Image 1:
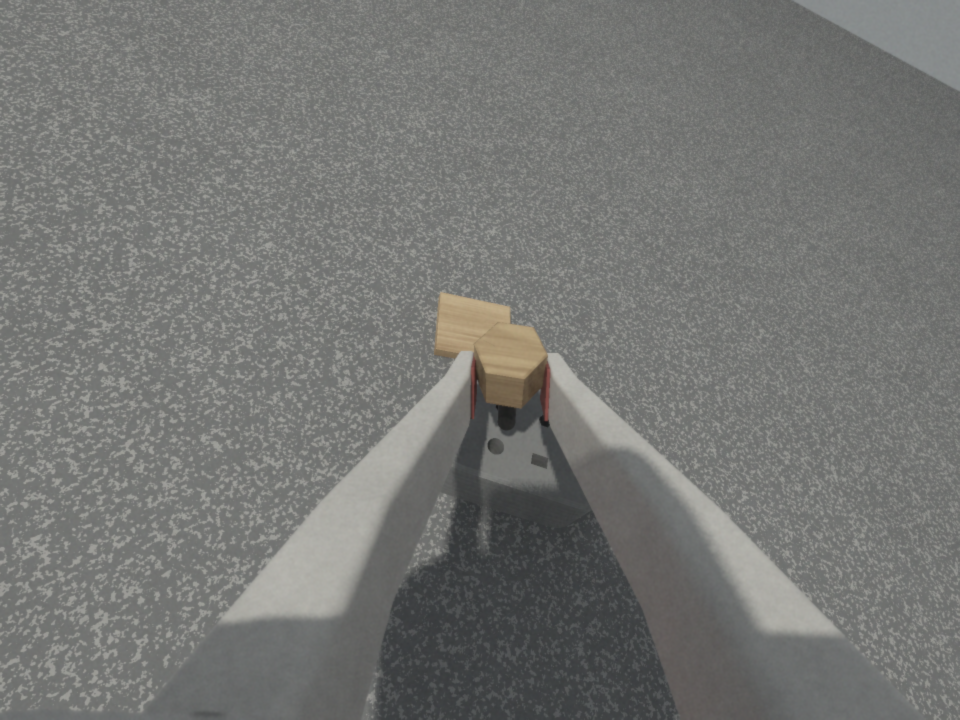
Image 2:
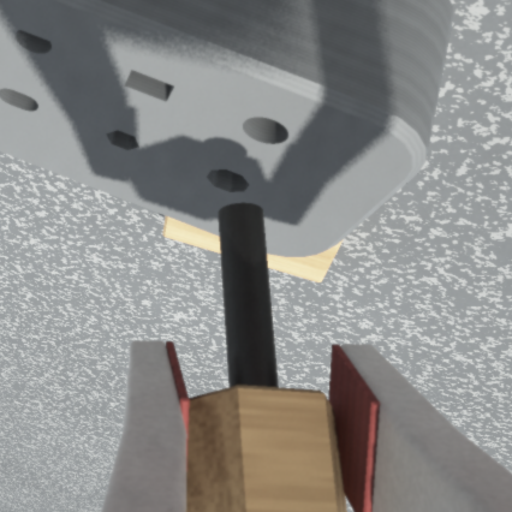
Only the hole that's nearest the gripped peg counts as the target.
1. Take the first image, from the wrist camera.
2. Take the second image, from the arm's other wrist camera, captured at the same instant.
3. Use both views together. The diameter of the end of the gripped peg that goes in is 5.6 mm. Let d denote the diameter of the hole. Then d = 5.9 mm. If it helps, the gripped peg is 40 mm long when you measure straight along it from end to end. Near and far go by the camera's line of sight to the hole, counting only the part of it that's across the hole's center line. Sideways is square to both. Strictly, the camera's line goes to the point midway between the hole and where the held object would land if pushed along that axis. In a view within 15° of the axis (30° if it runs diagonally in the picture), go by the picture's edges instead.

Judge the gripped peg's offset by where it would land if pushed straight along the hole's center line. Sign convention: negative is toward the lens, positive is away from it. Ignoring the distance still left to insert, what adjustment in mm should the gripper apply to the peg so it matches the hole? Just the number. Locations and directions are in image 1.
-3.3
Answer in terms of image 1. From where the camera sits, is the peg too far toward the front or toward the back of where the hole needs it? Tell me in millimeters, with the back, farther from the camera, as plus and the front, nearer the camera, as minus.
+3.3 mm
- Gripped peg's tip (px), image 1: (506, 422)
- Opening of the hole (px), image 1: (495, 446)
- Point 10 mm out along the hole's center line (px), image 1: (505, 433)
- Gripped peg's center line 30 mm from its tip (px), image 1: (509, 369)
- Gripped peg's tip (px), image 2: (240, 212)
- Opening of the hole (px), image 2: (265, 130)
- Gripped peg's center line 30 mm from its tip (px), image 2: (258, 456)
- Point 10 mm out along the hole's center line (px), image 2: (246, 197)
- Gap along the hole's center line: 10.2 mm
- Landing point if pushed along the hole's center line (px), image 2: (259, 145)
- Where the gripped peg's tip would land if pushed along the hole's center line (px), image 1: (496, 435)
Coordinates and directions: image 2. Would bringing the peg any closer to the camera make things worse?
No
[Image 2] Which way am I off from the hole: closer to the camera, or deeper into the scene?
Deeper into the scene.
